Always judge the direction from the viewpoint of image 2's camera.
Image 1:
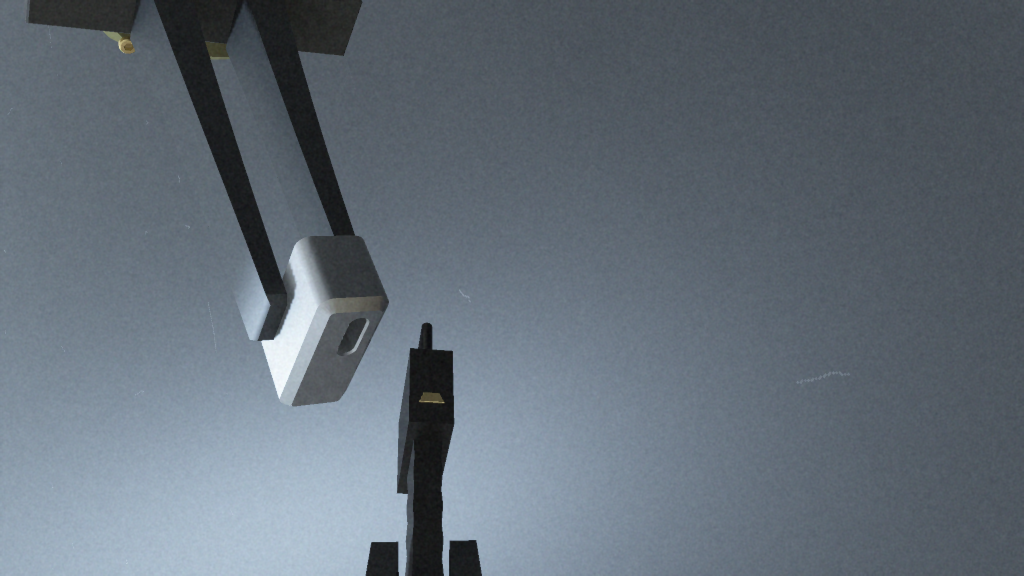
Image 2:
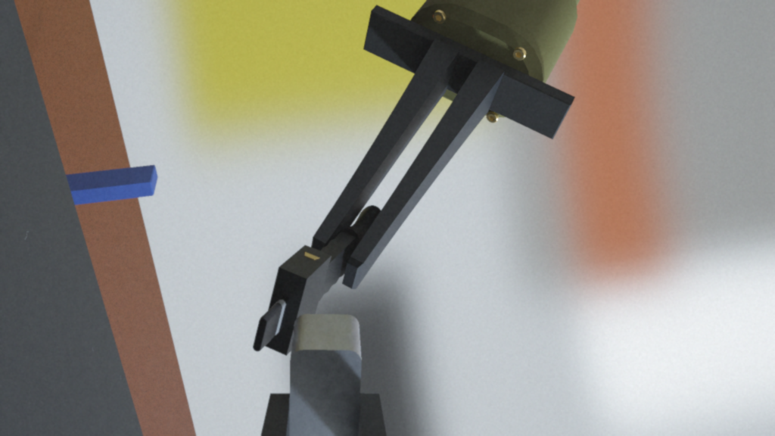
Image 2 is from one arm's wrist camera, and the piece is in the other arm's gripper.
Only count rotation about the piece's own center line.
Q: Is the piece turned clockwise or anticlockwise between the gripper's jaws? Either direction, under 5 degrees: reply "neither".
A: anticlockwise

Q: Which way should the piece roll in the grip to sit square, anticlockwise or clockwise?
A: clockwise
